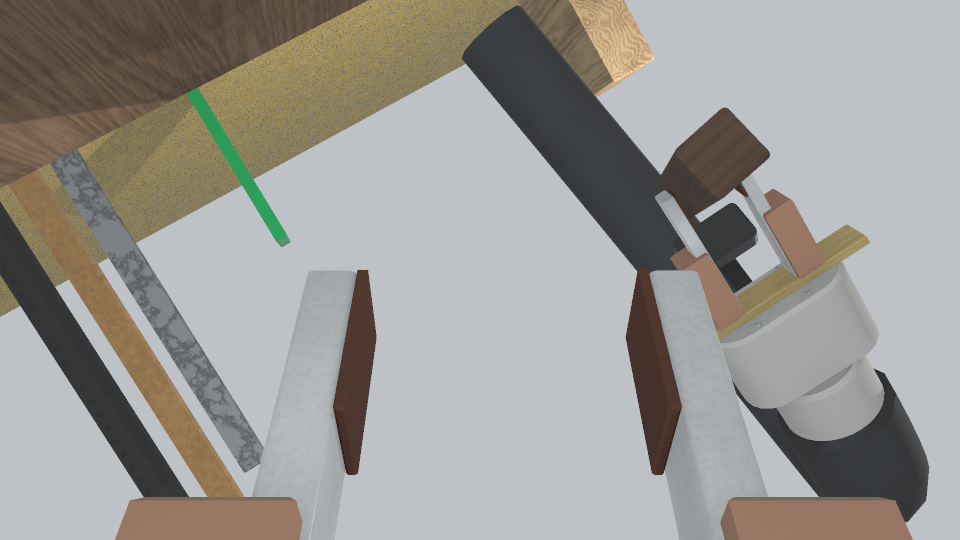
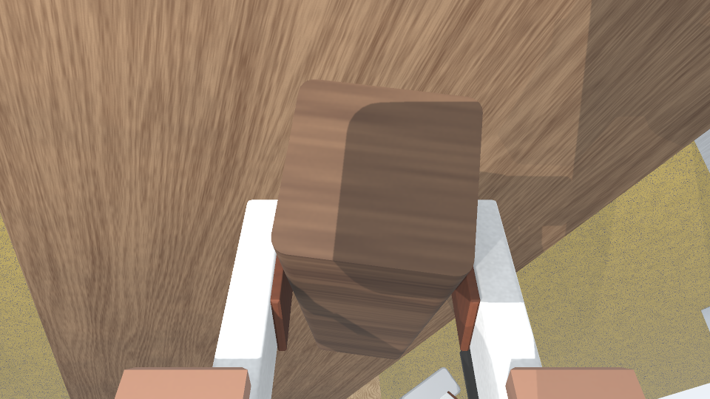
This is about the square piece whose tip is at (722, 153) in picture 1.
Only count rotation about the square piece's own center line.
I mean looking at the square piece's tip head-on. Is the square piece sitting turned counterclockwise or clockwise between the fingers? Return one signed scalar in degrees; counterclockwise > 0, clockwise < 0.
7
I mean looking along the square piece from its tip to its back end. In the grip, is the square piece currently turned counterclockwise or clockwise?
counterclockwise
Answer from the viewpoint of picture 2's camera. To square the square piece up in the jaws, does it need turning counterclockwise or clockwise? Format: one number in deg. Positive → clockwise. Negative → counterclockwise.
-7
